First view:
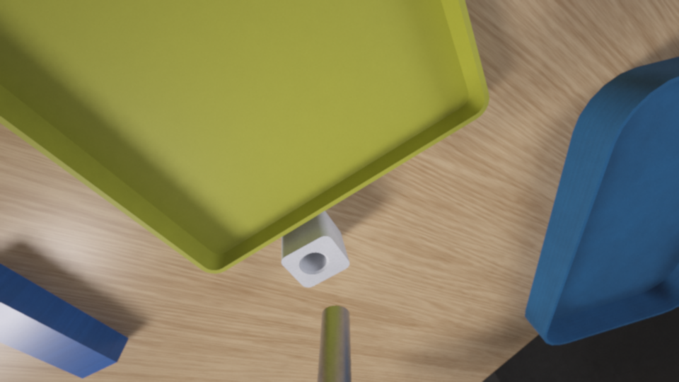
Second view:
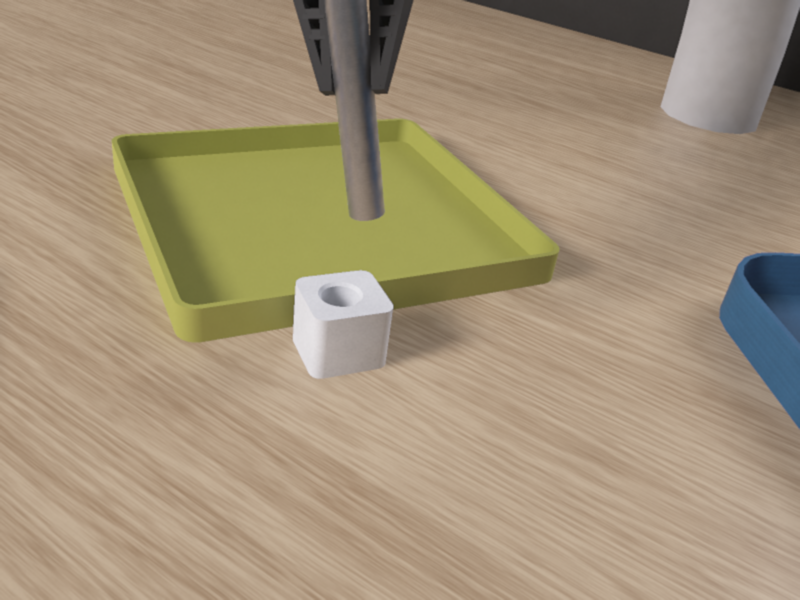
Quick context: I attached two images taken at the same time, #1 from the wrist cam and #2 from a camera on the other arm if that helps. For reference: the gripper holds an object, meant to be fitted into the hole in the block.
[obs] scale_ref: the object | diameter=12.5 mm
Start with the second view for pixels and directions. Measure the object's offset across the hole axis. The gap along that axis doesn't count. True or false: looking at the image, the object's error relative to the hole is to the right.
True
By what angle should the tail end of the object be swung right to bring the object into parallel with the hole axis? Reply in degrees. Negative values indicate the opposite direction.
10.6
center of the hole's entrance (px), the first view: [314, 263]
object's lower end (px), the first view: [335, 314]
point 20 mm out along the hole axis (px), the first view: [318, 293]
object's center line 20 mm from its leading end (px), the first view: [334, 360]
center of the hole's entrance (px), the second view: [340, 294]
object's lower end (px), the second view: [366, 212]
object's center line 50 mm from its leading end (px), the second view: [352, 68]
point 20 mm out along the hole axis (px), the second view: [344, 247]
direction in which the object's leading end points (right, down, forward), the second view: [0.07, 0.84, 0.54]
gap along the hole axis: 34.2 mm
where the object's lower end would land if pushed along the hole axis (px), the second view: [358, 294]
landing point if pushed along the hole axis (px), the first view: [325, 260]
